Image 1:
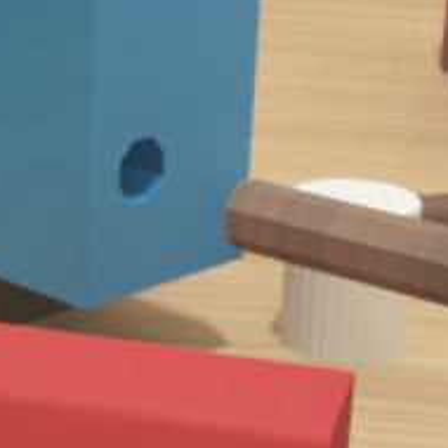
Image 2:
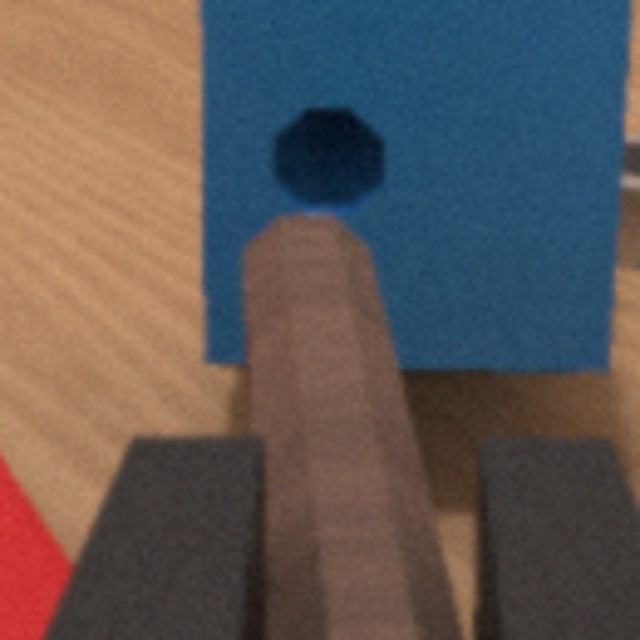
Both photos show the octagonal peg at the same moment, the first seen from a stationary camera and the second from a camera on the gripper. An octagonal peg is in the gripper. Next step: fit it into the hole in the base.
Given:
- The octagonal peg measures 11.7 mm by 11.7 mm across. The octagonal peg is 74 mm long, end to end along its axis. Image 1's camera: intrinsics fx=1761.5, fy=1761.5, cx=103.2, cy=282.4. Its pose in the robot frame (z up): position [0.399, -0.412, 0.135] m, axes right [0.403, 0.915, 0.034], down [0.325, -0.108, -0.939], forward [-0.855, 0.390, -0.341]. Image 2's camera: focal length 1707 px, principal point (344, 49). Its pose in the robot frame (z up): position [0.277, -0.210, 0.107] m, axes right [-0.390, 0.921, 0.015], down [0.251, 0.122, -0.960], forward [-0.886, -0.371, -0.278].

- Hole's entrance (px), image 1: (142, 170)
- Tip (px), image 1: (244, 213)
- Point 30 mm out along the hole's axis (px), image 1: (269, 208)
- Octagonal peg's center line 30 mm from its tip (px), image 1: (395, 252)
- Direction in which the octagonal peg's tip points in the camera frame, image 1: [-0.78, -0.24, 0.58]
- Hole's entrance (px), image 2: (328, 162)
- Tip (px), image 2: (306, 273)
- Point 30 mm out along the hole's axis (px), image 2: (320, 275)
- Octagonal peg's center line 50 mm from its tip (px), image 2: (352, 585)
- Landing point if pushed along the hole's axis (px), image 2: (315, 176)
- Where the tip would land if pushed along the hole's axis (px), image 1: (136, 180)
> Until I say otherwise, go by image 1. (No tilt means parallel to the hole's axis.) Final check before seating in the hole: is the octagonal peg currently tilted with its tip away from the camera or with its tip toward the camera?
It is tilted with its tip 5.2° toward the camera.
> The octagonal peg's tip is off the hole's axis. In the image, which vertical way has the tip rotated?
Down
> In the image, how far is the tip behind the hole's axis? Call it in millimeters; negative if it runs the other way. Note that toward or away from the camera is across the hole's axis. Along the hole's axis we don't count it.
-0.7
